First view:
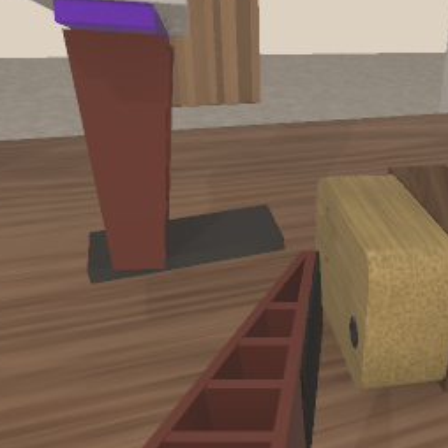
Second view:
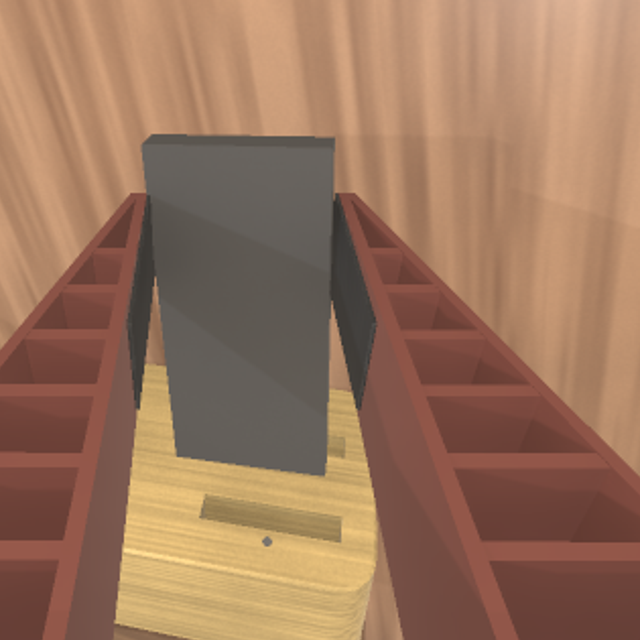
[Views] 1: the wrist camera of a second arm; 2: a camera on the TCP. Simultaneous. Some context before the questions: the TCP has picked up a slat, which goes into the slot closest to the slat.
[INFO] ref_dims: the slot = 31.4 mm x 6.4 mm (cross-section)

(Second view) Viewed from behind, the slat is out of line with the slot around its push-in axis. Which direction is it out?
Clockwise
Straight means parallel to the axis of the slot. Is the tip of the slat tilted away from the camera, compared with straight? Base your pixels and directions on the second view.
No
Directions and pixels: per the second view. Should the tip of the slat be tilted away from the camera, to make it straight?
Yes
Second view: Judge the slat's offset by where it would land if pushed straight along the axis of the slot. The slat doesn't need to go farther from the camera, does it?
Yes, it does.
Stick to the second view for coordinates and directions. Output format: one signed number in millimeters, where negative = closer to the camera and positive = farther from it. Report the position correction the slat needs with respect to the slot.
1
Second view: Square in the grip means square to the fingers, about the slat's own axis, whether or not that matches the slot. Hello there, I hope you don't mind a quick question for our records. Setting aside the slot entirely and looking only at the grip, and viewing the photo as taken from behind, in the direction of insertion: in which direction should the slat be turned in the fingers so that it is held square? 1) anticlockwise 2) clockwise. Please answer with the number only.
1
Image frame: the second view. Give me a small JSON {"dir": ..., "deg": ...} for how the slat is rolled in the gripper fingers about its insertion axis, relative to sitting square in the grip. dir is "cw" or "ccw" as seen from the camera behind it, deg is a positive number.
{"dir": "cw", "deg": 13}
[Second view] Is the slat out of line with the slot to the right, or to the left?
left
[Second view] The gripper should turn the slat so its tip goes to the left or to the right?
So the tip goes to the left.
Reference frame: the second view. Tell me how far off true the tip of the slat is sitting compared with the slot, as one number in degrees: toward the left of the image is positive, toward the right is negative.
-3°
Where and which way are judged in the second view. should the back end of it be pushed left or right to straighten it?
right
